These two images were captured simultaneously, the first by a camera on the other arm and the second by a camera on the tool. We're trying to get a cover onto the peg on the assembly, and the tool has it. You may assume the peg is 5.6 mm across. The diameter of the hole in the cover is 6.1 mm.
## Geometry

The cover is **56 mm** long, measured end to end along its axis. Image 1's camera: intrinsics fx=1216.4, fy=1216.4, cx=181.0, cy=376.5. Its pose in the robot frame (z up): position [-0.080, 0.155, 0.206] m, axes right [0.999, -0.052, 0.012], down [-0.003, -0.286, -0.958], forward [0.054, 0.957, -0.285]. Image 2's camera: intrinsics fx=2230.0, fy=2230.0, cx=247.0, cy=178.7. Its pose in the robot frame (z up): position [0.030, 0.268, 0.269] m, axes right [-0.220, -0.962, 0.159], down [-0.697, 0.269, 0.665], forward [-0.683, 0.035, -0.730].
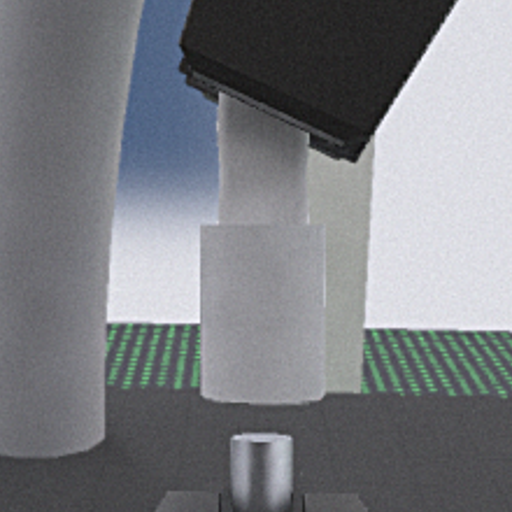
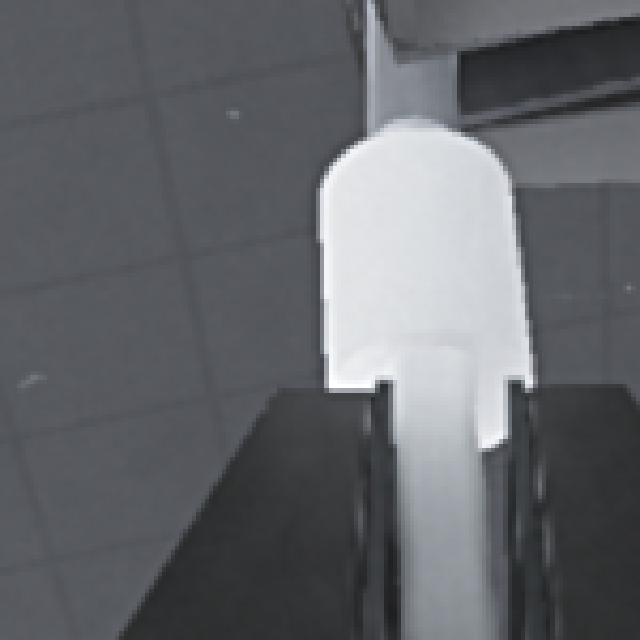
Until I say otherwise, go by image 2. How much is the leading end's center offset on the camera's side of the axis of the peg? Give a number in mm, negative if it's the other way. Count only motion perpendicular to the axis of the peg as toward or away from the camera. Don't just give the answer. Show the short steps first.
Image 2: leading end at [415, 193], peg at [414, 150]
Image 1: leading end at [262, 397], peg at [262, 437]
Let g be the gap along the axis, d the offset away from image 2's camera, and s the offset to the right in image 2
s ≈ 0.0 mm
In image 2 it looks 2.6 mm out along the axis: 0.7 g + 0.72 d = 2.6
In image 1 it looks 3.8 mm out along the axis: 0.99 g - 0.14 s = 3.8
Solving: g = 3.8 mm, d = -0.1 mm
Answer: 0.1
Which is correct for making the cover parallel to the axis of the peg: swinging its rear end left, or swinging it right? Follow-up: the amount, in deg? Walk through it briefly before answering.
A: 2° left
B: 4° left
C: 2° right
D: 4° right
Leading end at [415, 193]
30 mm back along its center line: [448, 605]
If it were straight, that would be at [424, 604]
The difference has a component of 23.4 px right
At about 19.37 px/mm, that's 23.4 / 19.37 = 1.2 mm
Its rear end leans asin(1.2 / 30) = 2° that way, so its leading end points left
Answer: A
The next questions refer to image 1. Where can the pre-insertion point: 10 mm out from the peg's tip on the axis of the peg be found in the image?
[262, 331]
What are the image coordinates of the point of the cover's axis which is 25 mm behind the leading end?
[263, 125]
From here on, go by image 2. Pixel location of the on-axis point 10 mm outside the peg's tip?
[417, 268]
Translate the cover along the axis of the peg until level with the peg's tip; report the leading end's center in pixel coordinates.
[414, 150]
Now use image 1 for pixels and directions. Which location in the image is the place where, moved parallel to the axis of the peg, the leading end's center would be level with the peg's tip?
[262, 437]
